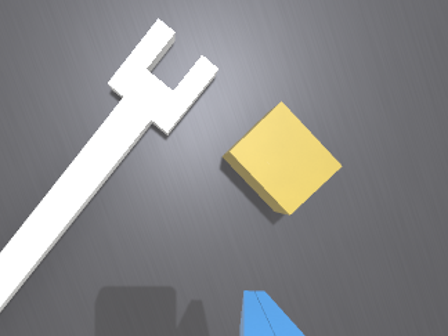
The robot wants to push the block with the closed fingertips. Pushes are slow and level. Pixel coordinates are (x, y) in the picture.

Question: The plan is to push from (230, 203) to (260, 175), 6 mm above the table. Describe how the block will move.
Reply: It slides along with almost no turn.
